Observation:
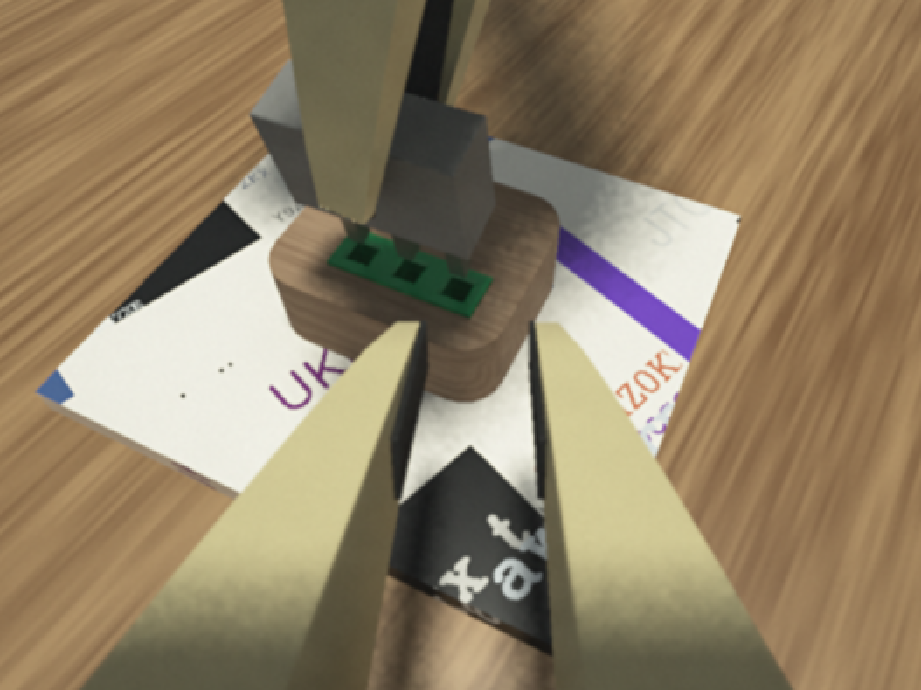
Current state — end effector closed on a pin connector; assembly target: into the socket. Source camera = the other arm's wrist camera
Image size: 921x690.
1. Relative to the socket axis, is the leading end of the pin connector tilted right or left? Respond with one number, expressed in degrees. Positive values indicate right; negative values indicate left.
6
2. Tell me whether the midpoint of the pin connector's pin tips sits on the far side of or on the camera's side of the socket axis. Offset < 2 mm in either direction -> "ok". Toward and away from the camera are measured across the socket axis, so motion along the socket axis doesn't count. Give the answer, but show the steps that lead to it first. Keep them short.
Leading end at (409, 251), socket at (409, 269)
Gap along the axis ≈ 6.6 mm
Pushed straight in, it lands at (411, 271)
Its miss has a component of 2.5 px towards the camera
Scale that way ≈ 3.46 px/mm
Offset = 2.5 / 3.46 = 0.7 mm
=> ok
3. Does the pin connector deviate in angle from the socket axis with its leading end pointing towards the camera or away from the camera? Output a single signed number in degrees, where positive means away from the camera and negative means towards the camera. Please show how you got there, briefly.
If it were straight, the pin connector would be seen about 41° from end-on
It's seen about 33° from end-on
Its upper end leans 41 - 33 = 8° towards the camera, so its leading end points away from the camera
=> 8
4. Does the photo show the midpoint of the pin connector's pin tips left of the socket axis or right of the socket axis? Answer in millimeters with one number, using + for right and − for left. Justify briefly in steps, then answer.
Leading end at (409, 251), socket at (409, 269)
Gap along the axis ≈ 6.6 mm
Pushed straight in, it lands at (411, 271)
Its miss has a component of 2.3 px right
Scale that way ≈ 4.55 px/mm
Offset = 2.3 / 4.55 = 0.5 mm
=> 0.5
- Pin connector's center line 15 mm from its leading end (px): (396, 211)
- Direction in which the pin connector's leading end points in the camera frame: [0.05, 0.47, 0.88]
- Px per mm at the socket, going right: 4.5
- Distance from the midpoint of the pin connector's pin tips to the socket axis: 0.9 mm
